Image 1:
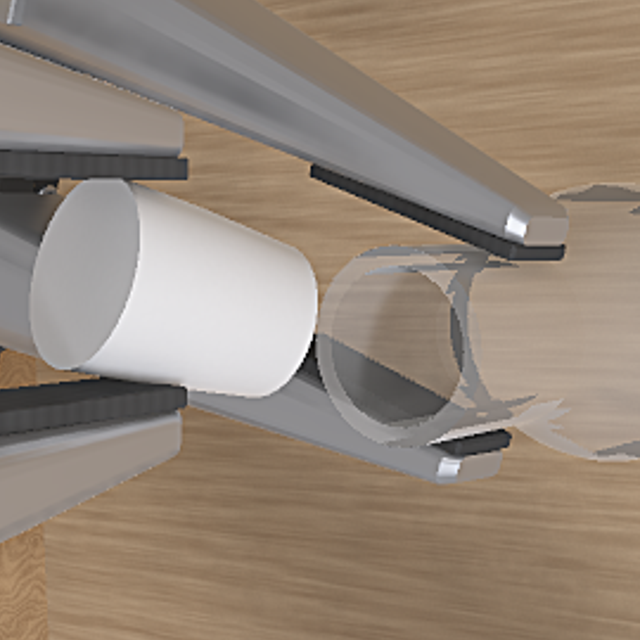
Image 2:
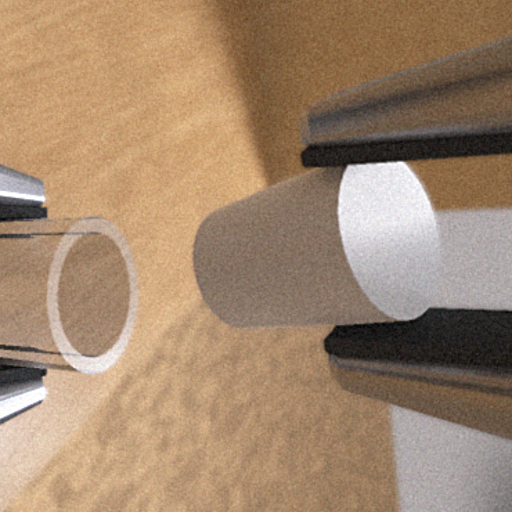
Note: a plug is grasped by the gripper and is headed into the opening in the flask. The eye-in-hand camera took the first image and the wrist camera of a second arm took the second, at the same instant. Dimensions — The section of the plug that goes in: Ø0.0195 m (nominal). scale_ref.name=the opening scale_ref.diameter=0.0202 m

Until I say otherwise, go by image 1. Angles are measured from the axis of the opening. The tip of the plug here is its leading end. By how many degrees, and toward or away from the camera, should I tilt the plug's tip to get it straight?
9.9 degrees, away from the camera.
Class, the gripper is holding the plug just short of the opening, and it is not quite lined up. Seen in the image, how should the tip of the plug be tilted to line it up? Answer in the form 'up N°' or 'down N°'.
up 16.0°
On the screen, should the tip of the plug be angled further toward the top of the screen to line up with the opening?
Yes
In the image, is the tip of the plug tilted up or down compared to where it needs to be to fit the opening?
down
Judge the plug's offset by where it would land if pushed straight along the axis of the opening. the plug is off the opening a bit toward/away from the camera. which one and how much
toward, 1 mm
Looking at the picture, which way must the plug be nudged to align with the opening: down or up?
Down
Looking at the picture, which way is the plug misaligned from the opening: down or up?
Up
